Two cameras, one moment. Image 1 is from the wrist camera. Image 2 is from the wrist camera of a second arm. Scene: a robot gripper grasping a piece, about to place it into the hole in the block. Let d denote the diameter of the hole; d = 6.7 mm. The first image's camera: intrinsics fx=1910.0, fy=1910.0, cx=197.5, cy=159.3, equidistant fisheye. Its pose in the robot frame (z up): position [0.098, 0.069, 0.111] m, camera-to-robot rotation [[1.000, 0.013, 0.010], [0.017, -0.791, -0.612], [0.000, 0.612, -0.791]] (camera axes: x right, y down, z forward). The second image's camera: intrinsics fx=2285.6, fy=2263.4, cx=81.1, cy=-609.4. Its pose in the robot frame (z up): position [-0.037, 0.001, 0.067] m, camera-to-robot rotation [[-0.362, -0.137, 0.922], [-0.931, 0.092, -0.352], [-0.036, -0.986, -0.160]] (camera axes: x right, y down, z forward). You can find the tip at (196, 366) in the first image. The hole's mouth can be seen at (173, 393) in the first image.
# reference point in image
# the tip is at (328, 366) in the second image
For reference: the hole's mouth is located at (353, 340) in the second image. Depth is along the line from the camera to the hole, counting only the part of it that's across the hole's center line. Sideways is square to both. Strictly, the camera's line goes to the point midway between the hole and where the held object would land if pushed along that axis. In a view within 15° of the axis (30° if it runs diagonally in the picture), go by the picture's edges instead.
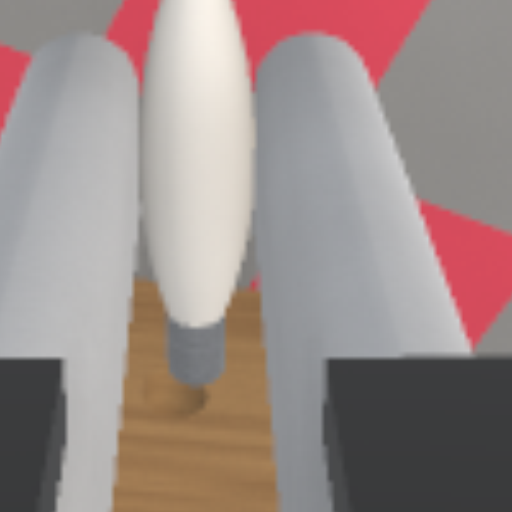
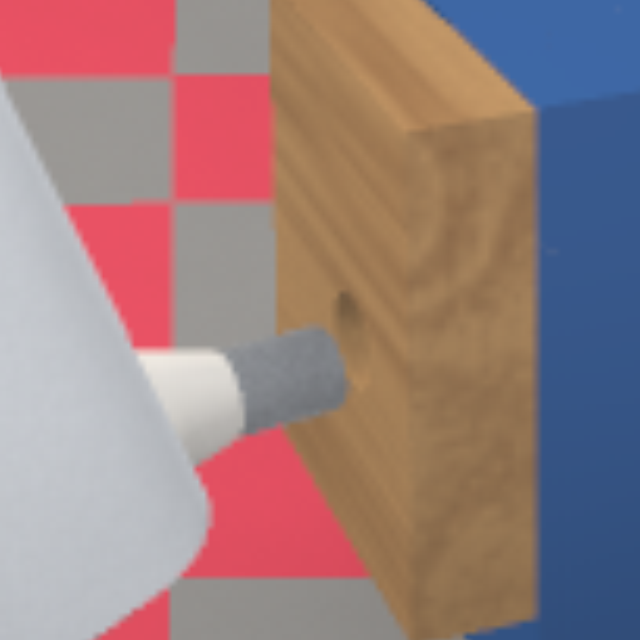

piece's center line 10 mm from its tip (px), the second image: (204, 401)
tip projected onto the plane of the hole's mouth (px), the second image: (342, 363)
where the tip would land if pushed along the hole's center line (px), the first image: (195, 374)
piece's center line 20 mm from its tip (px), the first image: (196, 217)
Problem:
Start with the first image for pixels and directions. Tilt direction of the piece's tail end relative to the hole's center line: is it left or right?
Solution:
left
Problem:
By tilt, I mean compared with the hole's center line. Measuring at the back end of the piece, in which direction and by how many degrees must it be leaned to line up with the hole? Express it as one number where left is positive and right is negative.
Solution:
-7°
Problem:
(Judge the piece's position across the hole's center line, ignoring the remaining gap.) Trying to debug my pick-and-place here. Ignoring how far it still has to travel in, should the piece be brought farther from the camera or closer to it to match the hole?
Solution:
Closer
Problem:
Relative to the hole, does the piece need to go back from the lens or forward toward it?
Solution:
Forward toward the lens, 3.4 mm.
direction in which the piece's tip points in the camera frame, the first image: [0.00, 0.79, 0.61]
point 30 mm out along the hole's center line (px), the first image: (211, 164)
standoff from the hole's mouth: 1.1 mm
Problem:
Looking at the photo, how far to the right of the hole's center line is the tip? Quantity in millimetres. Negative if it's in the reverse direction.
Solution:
1.8
